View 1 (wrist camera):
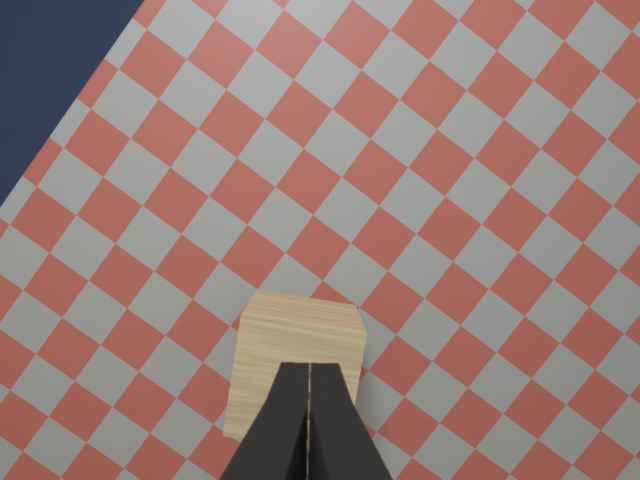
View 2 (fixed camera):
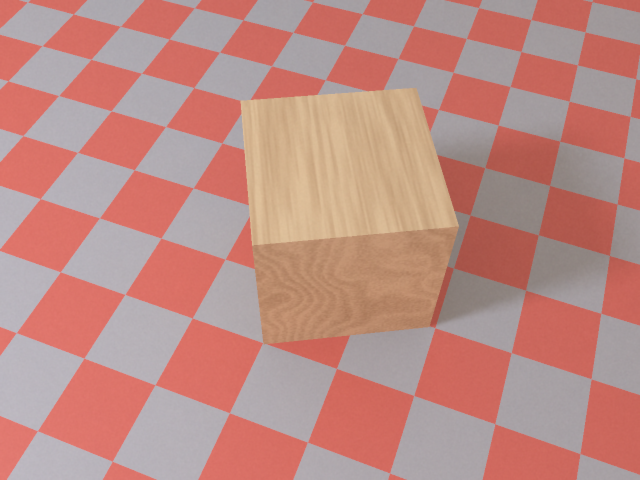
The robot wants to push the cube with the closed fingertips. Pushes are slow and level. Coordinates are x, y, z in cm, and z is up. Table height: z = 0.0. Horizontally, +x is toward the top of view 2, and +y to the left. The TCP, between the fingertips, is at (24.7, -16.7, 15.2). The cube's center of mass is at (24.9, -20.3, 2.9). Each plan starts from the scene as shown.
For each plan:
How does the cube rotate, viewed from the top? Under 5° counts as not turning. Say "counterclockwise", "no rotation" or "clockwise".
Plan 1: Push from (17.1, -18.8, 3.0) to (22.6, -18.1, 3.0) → clockwise
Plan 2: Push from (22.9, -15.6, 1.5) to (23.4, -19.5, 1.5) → counterclockwise
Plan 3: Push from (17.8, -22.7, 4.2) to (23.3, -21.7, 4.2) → counterclockwise
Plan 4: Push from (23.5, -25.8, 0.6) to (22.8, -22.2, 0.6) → clockwise
